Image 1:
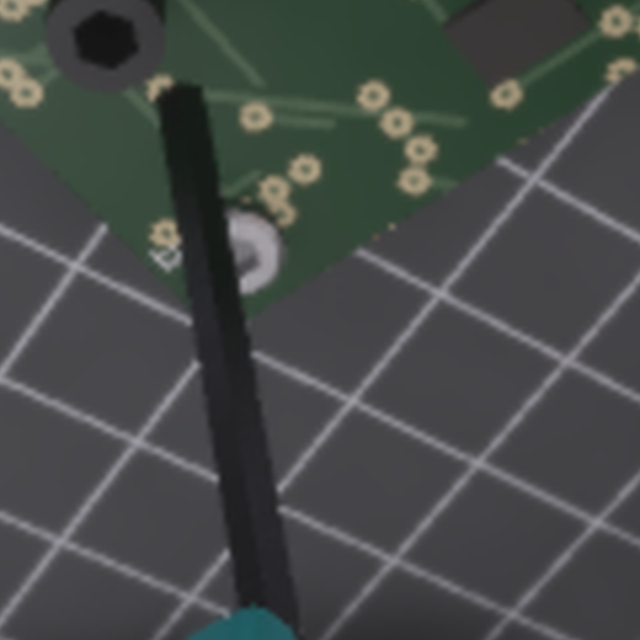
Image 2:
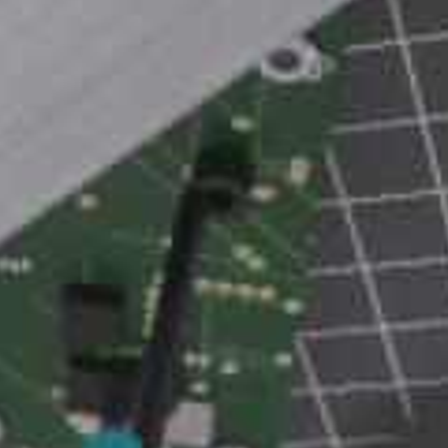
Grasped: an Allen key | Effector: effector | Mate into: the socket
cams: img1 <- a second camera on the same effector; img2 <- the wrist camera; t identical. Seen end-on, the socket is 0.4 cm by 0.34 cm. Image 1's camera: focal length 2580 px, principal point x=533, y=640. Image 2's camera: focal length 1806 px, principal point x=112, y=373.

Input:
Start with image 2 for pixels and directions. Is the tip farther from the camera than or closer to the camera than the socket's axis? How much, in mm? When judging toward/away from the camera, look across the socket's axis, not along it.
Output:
3.7 mm closer

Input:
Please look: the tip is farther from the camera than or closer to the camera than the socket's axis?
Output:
closer

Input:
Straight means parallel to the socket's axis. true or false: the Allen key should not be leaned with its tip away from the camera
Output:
true

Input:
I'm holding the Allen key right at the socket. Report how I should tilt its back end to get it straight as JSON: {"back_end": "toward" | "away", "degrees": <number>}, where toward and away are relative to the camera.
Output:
{"back_end": "away", "degrees": 9}

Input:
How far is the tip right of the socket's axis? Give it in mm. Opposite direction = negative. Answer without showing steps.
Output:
-2.4

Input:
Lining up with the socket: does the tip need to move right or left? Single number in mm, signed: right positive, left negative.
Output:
2.4
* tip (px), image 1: x=181, y=100
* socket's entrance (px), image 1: x=105, y=40
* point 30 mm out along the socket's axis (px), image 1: x=95, y=368
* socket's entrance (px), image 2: x=218, y=200
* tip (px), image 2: x=195, y=196
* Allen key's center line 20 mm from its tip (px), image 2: x=169, y=323
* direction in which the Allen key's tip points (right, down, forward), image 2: [0.15, -0.66, 0.73]
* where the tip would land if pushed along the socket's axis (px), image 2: x=199, y=171
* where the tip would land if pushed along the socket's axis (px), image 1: x=180, y=66

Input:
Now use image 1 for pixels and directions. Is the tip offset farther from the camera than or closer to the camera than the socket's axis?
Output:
farther

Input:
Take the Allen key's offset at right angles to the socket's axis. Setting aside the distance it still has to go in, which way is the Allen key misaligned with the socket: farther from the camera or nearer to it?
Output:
Farther

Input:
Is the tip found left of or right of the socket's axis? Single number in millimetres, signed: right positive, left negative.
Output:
4.2

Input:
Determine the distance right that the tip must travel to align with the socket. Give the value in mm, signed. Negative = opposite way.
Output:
-4.2

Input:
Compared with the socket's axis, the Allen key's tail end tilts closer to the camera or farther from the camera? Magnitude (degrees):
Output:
7° farther

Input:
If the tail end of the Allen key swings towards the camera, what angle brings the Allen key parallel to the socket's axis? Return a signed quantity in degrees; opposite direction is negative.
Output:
7

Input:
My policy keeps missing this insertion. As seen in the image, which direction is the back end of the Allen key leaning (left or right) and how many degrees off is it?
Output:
Right, 6 degrees

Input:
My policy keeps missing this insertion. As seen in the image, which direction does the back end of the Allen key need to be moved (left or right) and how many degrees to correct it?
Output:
Left, 6 degrees
